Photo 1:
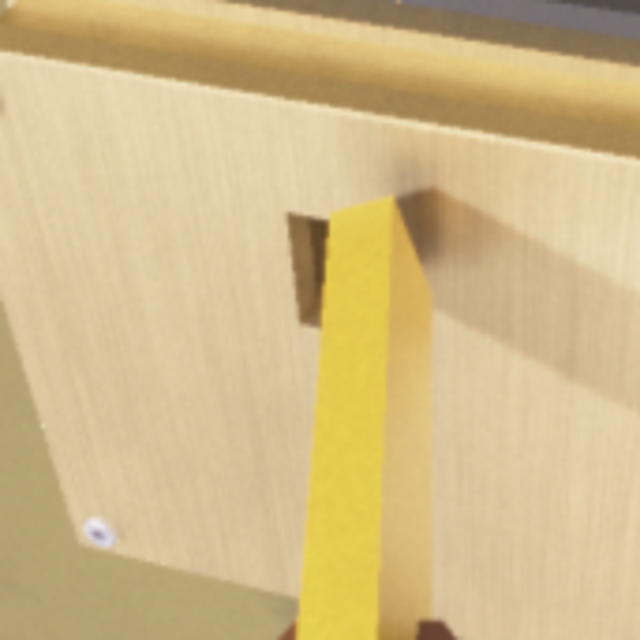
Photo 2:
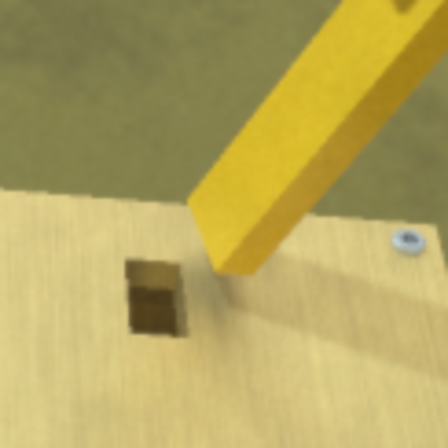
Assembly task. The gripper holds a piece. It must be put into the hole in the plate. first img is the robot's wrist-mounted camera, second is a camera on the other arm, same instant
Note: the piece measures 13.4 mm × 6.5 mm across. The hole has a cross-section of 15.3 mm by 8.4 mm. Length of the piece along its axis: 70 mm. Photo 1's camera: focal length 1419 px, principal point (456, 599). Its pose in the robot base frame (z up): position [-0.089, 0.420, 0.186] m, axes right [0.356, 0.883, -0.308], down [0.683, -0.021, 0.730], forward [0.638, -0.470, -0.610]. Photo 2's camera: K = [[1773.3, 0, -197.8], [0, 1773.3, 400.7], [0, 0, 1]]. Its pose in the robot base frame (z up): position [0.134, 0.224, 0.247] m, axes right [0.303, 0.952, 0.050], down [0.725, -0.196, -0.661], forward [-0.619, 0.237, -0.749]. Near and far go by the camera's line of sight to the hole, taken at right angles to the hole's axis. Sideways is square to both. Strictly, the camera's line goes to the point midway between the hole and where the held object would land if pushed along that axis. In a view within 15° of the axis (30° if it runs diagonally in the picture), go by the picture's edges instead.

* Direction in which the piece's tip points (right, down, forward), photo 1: [-0.01, -0.79, 0.62]
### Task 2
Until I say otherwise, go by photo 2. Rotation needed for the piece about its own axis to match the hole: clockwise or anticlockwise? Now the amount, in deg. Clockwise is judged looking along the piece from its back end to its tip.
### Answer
16° clockwise
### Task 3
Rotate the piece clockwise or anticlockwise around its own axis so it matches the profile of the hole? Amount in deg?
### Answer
16° clockwise
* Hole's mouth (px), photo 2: (156, 297)
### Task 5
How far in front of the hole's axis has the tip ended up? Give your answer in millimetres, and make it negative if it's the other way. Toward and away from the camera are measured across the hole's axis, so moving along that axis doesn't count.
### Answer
-10
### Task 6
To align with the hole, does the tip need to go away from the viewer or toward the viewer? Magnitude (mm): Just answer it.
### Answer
10 mm toward
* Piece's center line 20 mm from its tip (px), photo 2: (294, 147)
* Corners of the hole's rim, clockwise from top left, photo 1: (285, 211), (359, 225), (367, 338), (299, 324)
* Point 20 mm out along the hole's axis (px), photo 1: (256, 392)
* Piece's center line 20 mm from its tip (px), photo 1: (378, 384)
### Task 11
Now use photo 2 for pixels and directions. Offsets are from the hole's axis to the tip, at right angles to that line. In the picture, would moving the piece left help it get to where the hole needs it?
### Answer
Yes
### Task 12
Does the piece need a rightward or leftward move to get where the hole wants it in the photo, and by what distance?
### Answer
Leftward, 6 mm
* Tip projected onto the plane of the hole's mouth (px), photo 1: (397, 228)
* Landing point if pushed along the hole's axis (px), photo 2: (210, 262)
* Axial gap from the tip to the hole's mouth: 4 mm
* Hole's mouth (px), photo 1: (327, 277)
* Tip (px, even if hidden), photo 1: (383, 251)
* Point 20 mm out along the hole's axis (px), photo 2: (185, 192)
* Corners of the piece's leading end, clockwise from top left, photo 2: (189, 209), (217, 212), (243, 275), (215, 272)
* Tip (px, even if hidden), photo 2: (216, 241)
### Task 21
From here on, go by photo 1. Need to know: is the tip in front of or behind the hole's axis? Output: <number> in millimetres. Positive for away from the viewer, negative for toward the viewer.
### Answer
-11
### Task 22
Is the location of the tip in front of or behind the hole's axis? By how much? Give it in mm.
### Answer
11 mm in front
